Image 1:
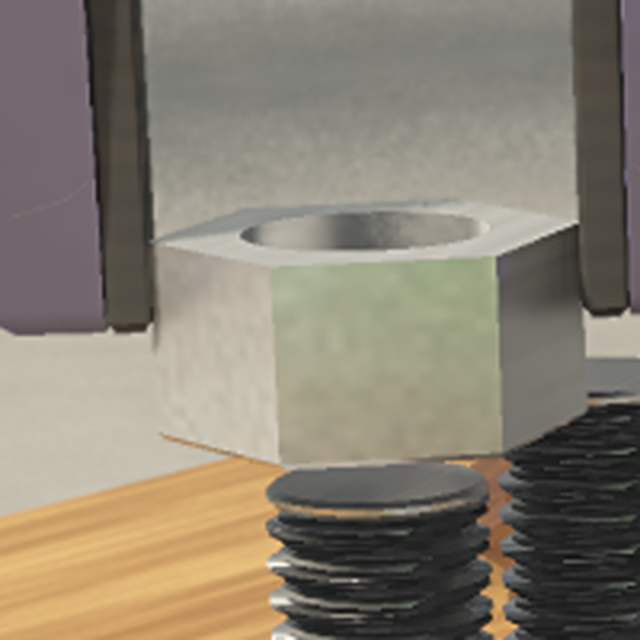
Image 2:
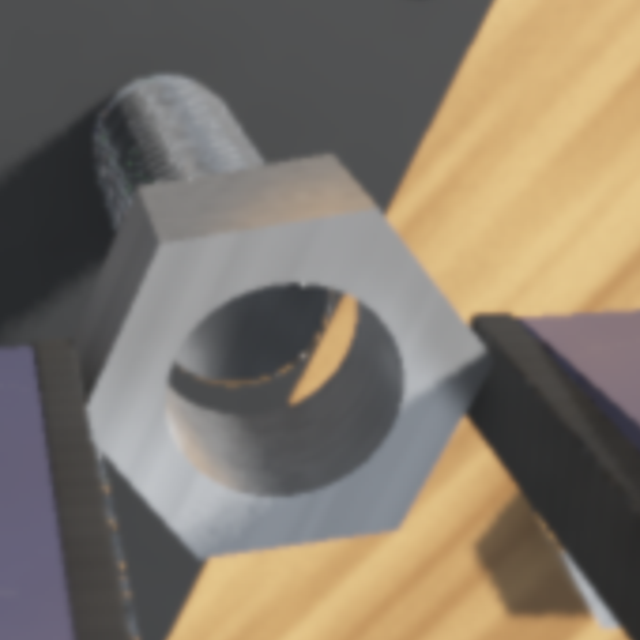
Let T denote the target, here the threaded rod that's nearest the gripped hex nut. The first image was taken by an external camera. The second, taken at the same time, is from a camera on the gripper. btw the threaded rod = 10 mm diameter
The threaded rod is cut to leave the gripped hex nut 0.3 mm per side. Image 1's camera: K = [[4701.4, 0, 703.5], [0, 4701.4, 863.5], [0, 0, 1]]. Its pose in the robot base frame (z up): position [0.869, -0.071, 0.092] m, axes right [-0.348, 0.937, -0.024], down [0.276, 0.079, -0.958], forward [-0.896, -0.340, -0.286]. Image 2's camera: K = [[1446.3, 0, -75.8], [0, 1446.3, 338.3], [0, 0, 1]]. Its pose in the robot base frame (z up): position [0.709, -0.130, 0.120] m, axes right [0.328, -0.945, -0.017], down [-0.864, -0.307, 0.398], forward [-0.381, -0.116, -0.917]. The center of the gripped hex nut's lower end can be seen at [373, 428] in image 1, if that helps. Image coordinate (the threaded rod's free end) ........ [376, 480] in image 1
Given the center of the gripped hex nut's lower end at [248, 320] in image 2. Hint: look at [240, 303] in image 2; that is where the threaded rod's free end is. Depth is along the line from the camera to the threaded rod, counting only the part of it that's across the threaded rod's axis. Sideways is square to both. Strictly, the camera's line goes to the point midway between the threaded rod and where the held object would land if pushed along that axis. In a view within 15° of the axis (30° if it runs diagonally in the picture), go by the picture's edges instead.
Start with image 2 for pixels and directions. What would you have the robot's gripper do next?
It's lined up and straight, so slide it straight on.
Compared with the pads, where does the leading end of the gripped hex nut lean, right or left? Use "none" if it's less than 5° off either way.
none
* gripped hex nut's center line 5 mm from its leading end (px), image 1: [369, 313]
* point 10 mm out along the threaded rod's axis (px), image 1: [366, 249]
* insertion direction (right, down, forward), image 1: [0.02, 0.96, 0.29]
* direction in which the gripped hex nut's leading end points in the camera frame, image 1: [0.02, 0.96, 0.29]
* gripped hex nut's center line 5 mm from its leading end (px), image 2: [268, 361]
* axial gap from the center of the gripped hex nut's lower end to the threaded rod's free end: 2 mm
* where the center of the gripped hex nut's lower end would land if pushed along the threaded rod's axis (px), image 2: [240, 303]
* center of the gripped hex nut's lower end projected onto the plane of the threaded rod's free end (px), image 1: [376, 480]
